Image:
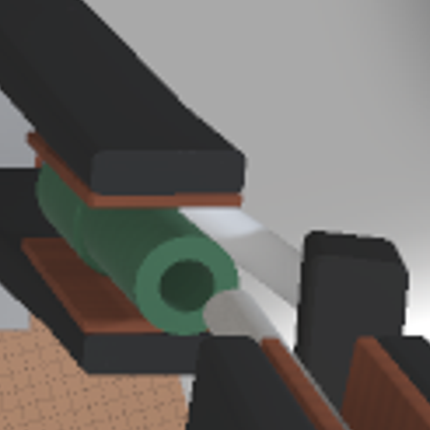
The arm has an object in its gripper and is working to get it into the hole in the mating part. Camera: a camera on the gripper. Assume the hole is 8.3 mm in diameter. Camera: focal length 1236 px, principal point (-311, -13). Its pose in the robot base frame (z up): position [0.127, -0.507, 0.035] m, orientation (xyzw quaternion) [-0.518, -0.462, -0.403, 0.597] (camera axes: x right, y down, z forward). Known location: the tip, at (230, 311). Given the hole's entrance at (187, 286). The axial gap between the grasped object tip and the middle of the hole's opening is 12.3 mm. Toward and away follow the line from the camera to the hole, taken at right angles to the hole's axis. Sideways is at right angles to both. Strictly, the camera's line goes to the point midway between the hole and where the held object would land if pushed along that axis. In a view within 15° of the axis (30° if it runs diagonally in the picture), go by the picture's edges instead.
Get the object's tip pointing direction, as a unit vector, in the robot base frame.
[-0.45, 0.88, 0.12]
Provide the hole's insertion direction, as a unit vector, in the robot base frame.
[-0.28, 0.96, 0.07]
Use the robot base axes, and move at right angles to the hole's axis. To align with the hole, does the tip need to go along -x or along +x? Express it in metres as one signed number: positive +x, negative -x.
0.0009
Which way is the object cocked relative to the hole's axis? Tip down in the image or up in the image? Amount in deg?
Can't tell exactly from this view: somewhere between 28° up and 1° down. A closer look or another angle would help.
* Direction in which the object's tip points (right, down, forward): [0.01, -0.34, 0.94]
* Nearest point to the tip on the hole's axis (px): (222, 320)
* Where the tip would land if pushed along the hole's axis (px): (194, 278)
